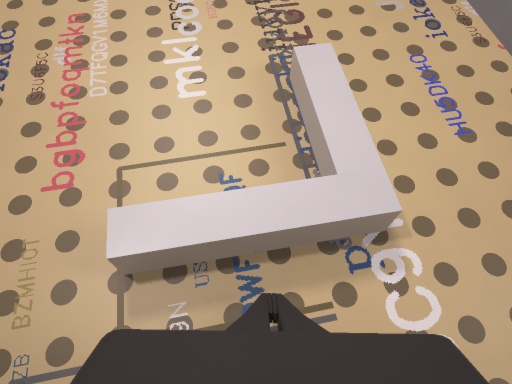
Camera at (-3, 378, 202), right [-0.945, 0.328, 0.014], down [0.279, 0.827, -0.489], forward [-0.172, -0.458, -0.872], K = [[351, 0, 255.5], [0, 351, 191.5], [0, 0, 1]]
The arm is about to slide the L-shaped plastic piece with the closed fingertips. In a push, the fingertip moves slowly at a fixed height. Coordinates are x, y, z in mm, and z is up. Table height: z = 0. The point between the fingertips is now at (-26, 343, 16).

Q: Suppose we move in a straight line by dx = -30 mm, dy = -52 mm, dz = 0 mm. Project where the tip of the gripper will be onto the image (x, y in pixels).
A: (288, 197)

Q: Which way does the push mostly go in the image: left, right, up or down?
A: up

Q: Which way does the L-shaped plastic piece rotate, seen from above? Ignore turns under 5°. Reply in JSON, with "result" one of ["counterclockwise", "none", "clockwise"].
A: {"result": "none"}
